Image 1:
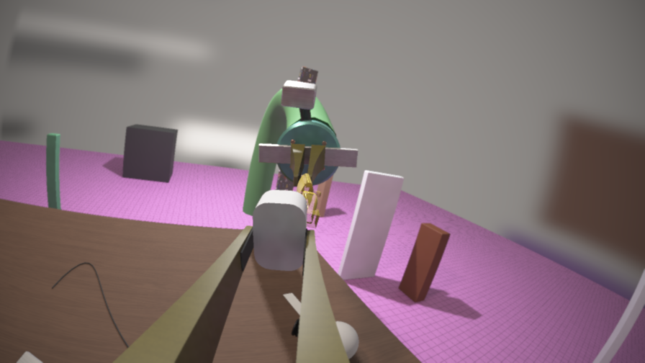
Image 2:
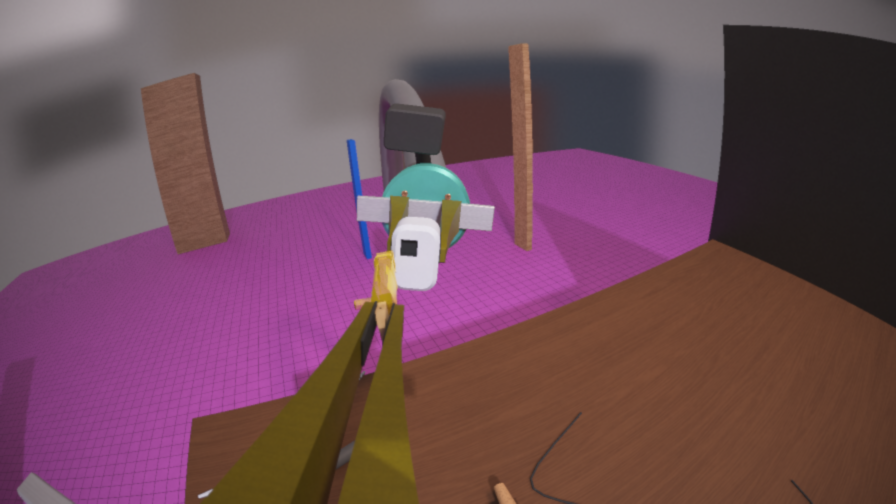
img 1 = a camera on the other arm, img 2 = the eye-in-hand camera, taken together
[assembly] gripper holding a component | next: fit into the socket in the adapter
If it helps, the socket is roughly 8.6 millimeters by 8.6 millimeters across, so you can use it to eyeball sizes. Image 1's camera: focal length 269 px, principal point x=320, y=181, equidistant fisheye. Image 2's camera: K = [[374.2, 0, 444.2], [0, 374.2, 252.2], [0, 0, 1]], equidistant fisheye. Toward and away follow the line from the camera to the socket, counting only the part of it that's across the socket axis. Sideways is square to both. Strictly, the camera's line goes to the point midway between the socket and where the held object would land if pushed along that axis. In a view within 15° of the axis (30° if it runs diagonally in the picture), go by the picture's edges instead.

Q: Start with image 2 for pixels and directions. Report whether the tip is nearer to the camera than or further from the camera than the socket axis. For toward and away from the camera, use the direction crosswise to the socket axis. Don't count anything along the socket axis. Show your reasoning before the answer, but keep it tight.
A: Image 2: tip at x=386, y=259, socket at x=408, y=248
Image 1: tip at x=310, y=221, socket at x=289, y=210
Let g be the gap along the axis, d the offset away from image 2's camera, and s the offset to the right in image 2
s ≈ -8.6 mm
In image 2 it looks 8.3 mm out along the axis: 0.32 g + 0.95 d + 0.07 s = 8.3
In image 1 it looks -2.5 mm out along the axis: 0.4 g - 0.81 d - 0.43 s = -2.5
Solving: g = 2.1 mm, d = 8.7 mm
Answer: further
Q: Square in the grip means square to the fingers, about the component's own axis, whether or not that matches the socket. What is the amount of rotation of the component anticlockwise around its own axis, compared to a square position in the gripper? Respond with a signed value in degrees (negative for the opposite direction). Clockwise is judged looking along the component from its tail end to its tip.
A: 12
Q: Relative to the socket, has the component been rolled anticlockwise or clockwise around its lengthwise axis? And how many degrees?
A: 12° anticlockwise
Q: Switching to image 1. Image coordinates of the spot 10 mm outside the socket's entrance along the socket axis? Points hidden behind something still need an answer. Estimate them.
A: x=291, y=203
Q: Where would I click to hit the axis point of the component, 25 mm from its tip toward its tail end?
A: x=306, y=202
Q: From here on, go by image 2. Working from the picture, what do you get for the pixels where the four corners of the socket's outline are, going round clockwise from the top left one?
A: x=400, y=239, x=418, y=240, x=417, y=257, x=399, y=255
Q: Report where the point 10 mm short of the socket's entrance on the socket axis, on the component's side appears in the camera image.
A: x=407, y=254
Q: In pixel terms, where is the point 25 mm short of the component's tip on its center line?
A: x=385, y=278
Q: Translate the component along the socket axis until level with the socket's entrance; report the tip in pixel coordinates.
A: x=386, y=257
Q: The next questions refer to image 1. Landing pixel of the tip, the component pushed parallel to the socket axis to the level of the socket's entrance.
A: x=310, y=222
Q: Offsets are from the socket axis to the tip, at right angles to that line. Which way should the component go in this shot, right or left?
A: It should go left.
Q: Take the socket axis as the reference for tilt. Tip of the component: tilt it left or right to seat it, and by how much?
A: Left by 7°
